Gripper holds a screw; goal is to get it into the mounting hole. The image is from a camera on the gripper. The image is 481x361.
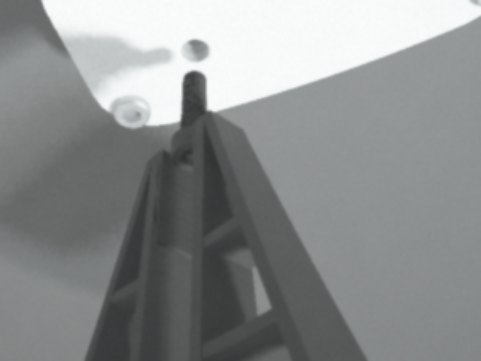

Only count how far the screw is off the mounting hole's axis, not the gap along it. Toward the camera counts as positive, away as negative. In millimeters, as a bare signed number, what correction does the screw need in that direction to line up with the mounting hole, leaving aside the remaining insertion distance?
-1.1
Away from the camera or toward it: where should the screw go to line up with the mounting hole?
Away from it
